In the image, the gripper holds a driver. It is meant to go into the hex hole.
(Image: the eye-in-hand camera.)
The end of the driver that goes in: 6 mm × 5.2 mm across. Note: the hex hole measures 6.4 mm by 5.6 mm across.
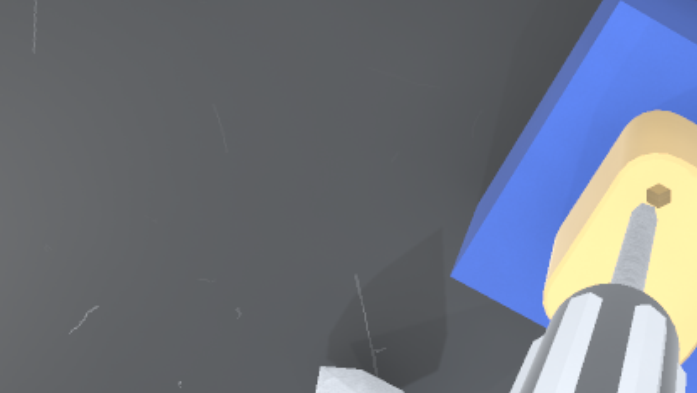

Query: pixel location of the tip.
(644, 215)
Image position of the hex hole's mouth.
(658, 195)
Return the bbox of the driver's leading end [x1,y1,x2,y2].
[632, 202, 657, 227]
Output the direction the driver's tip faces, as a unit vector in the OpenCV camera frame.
[0.10, -0.11, 0.99]
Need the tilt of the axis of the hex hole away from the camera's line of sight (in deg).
26°
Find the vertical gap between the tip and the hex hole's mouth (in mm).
9.0 mm
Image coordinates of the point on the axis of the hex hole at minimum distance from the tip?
(658, 213)
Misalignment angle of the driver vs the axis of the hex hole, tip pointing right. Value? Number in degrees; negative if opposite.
2
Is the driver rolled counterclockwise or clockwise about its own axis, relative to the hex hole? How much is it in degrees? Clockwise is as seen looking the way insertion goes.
counterclockwise, 14°
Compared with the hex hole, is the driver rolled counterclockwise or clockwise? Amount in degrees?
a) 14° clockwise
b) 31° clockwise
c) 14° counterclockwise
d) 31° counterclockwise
c
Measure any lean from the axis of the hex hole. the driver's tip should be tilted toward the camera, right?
yes
